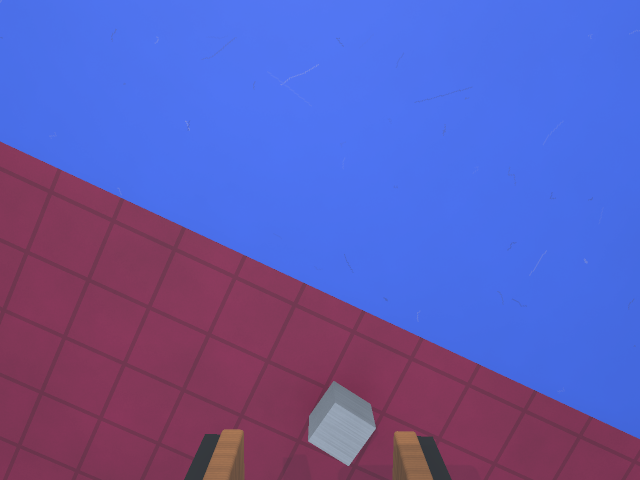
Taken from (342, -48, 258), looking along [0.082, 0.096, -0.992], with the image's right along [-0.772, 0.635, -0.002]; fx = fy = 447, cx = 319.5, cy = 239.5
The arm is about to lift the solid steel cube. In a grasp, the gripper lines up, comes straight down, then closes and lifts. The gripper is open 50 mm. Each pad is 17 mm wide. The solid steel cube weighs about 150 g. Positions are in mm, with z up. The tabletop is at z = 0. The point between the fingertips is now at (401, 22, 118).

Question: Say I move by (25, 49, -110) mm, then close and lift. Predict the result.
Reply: It's held firmly, and lifts cleanly.

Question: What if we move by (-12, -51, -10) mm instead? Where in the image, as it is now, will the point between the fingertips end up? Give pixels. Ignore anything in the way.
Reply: (251, 314)
